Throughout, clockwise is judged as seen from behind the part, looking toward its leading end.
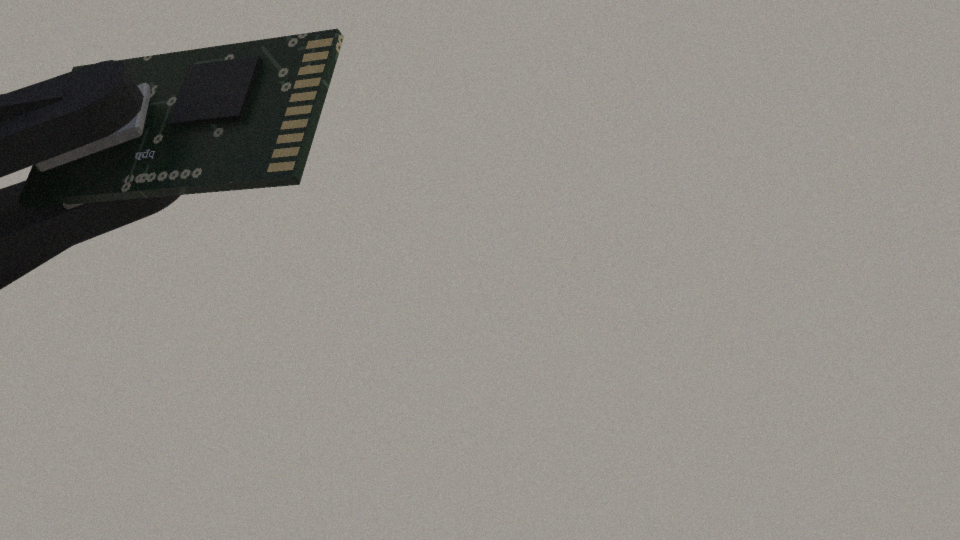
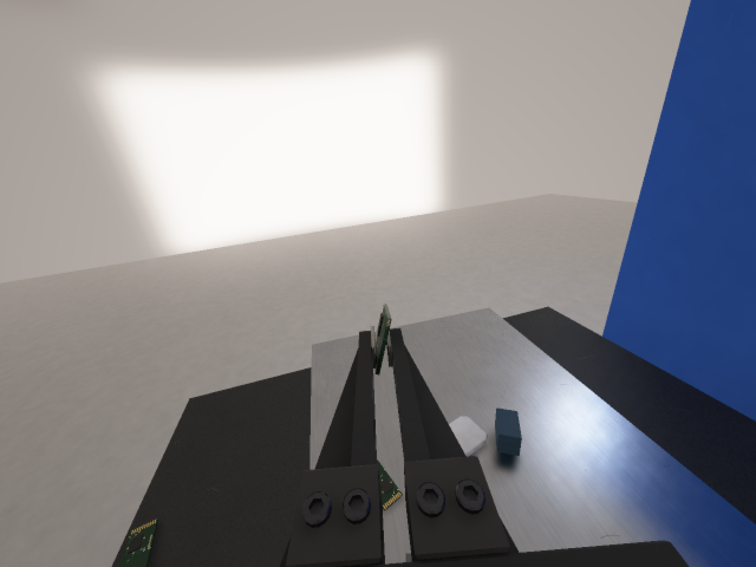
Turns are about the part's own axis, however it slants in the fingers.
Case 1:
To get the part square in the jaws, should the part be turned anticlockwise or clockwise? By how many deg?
17 degrees anticlockwise

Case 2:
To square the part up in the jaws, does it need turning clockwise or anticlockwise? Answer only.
Anticlockwise
